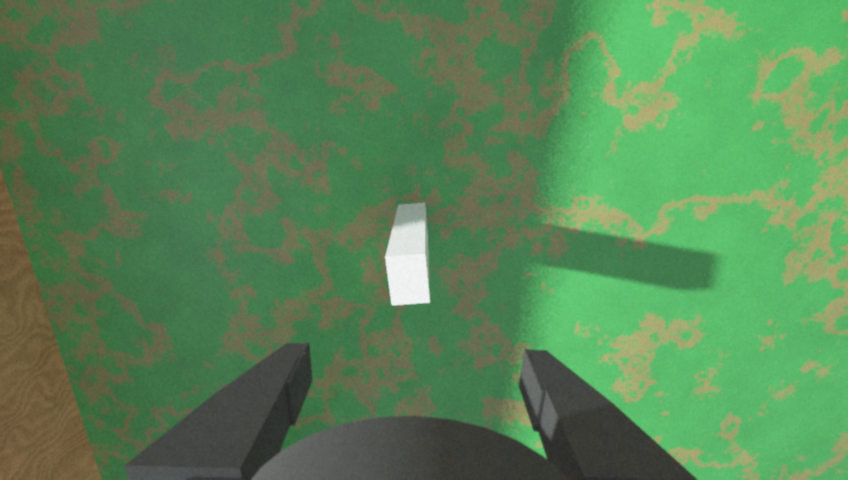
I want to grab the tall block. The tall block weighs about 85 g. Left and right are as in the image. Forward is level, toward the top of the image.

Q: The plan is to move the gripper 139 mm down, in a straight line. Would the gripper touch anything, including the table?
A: No.

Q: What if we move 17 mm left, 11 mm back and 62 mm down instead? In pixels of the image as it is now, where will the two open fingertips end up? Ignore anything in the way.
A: [313, 302] and [458, 306]

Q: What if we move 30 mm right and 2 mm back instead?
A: [394, 366] and [602, 372]

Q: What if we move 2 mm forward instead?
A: [310, 356] and [521, 362]

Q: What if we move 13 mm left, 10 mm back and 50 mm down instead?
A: [315, 313] and [469, 317]

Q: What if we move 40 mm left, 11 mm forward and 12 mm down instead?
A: [212, 319] and [412, 325]

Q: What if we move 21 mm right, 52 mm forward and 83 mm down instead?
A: [385, 177] and [532, 181]

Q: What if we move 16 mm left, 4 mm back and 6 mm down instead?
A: [275, 359] and [474, 364]

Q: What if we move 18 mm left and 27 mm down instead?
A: [287, 321] and [465, 326]
